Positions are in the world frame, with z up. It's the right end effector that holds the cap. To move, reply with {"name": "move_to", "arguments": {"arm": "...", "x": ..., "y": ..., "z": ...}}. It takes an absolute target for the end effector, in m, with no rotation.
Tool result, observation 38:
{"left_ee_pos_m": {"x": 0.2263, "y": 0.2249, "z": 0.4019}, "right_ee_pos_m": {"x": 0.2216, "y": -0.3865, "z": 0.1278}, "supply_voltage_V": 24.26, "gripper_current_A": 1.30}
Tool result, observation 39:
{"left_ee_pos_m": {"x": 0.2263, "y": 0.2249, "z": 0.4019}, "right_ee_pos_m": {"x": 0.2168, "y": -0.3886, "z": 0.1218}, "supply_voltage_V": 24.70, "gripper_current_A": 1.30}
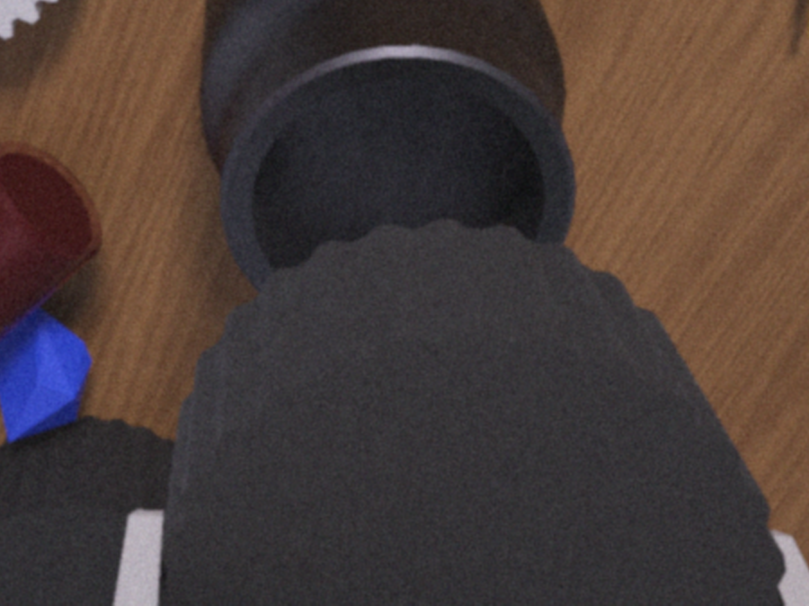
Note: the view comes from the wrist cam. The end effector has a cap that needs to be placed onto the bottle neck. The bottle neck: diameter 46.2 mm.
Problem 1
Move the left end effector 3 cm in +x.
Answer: {"name": "move_to", "arguments": {"arm": "left", "x": 0.2563, "y": 0.2249, "z": 0.4019}}
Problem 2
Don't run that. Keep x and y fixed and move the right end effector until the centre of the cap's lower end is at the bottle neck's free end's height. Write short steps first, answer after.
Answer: Now at {"x": 0.2168, "y": -0.3886, "z": 0.1218}
Move by {"x": 0.0000, "y": 0.0000, "z": -0.0456}
x: 0.2168 + 0.0000 = 0.2168
y: -0.3886 + 0.0000 = -0.3886
z: 0.1218 - 0.0456 = 0.0762
Answer: {"name": "move_to", "arguments": {"arm": "right", "x": 0.2168, "y": -0.3886, "z": 0.0762}}
